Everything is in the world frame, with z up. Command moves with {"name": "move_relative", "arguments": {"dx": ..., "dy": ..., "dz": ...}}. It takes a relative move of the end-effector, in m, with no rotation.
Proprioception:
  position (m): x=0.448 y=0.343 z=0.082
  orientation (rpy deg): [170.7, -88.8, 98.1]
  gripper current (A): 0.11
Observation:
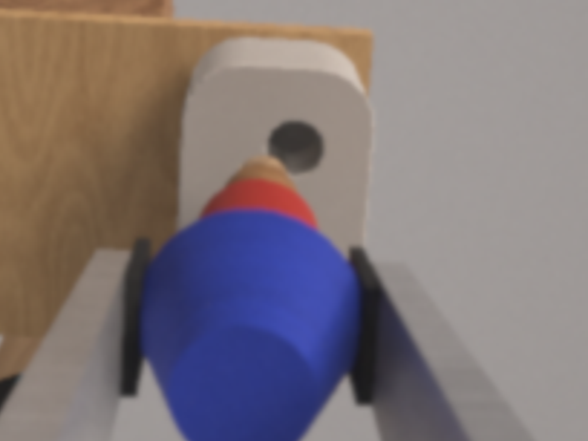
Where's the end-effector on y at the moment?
0.343
